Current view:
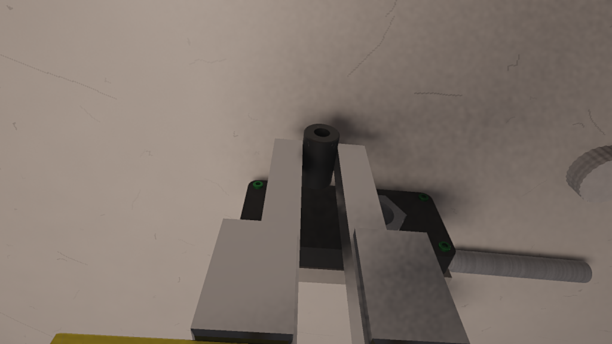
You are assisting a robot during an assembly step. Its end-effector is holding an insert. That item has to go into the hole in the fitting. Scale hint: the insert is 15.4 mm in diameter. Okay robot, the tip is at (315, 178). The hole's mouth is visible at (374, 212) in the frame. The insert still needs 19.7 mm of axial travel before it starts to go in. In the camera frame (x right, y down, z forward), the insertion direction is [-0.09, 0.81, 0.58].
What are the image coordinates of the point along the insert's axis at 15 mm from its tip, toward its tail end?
(319, 152)
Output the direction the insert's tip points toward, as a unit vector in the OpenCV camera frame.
[-0.09, 0.78, 0.62]
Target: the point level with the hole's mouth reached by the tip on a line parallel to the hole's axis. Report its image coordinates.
(311, 209)
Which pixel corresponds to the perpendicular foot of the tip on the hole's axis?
(383, 181)
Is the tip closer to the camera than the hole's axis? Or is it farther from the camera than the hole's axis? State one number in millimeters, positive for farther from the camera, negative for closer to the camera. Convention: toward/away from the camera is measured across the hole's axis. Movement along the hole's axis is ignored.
-9
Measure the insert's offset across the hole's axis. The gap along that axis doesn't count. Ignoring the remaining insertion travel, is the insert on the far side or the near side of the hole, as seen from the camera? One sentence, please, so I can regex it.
It is on the near side.
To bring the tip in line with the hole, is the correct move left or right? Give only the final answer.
Right
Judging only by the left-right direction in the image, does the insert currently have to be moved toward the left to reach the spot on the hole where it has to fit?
No
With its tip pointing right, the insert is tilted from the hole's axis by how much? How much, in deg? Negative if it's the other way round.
-0.7
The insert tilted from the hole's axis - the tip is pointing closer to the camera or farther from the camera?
Farther
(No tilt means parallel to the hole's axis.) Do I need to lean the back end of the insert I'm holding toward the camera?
No.
